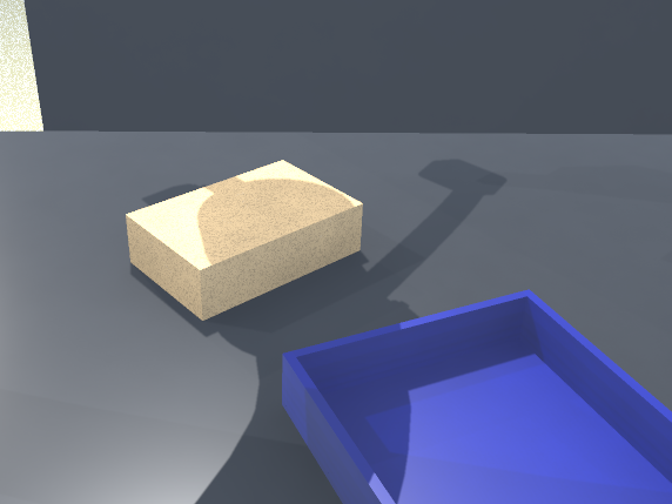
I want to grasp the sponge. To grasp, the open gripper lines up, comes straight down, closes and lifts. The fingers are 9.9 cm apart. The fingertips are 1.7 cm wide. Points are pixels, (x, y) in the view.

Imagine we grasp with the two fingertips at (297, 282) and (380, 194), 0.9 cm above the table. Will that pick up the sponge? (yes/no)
no
